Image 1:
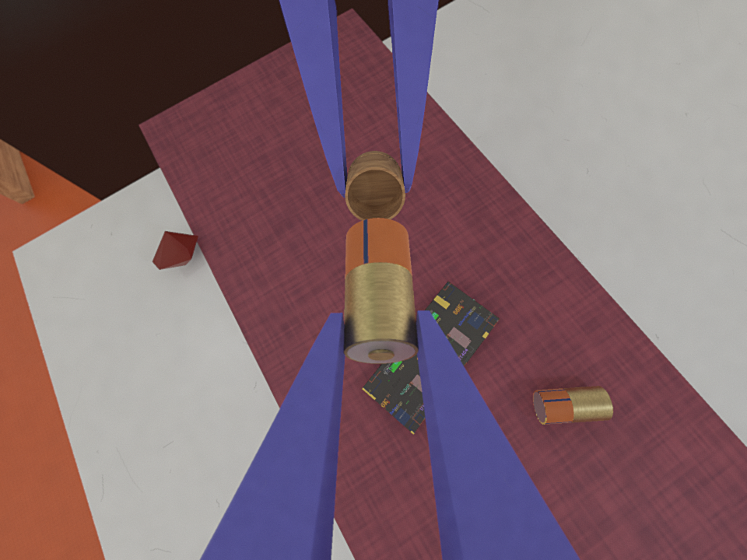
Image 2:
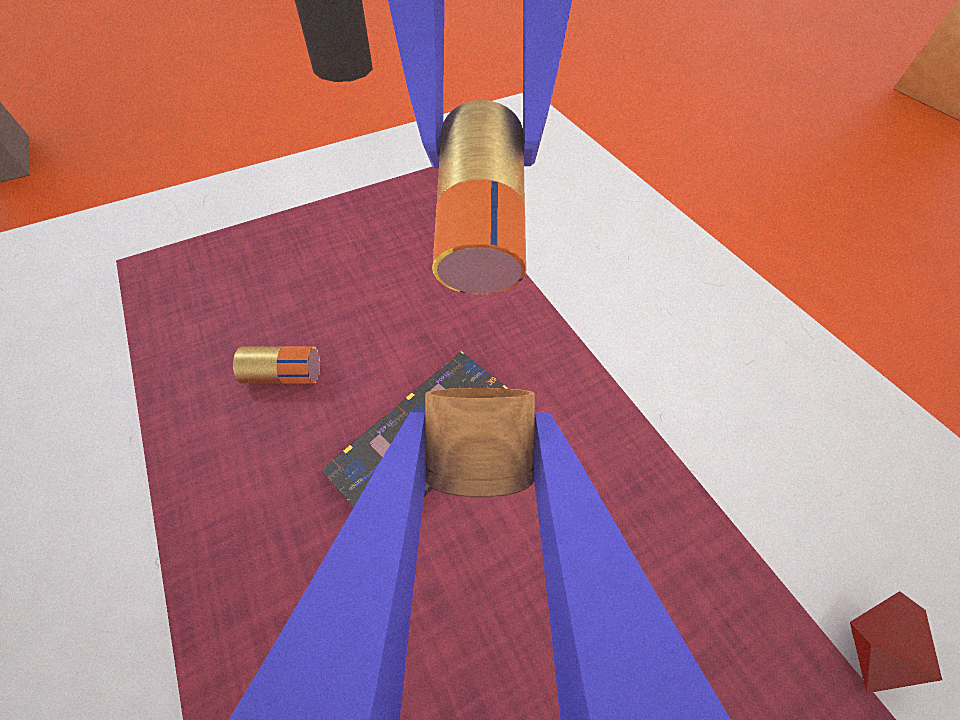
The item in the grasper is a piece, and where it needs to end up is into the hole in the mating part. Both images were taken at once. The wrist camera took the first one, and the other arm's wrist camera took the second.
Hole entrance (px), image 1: (375, 196)
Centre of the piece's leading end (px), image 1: (377, 237)
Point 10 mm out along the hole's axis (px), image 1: (375, 205)
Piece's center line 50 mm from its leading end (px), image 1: (381, 353)
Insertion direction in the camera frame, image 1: [-0.01, -0.61, 0.79]
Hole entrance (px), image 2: (480, 392)
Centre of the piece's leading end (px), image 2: (479, 272)
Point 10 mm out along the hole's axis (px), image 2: (480, 355)
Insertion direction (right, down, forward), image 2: [0.00, 1.00, 0.02]
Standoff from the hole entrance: 32.9 mm
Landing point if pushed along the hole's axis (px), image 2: (479, 391)
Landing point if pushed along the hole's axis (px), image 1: (376, 203)

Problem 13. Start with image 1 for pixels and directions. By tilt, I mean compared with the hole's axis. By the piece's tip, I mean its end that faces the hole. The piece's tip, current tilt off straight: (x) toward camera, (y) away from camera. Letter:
x

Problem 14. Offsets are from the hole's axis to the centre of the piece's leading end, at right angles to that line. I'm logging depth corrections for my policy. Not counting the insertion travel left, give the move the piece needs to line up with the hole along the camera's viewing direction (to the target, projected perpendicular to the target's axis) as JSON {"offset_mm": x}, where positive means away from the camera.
{"offset_mm": -3.5}

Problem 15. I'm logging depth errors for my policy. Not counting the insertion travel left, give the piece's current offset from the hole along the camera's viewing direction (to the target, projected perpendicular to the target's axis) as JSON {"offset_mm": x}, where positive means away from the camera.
{"offset_mm": 3.5}

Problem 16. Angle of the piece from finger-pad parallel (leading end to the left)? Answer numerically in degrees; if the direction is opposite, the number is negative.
0

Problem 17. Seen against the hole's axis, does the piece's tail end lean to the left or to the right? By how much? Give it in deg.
0 degrees

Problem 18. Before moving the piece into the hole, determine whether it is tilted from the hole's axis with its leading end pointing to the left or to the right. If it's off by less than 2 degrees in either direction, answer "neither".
neither
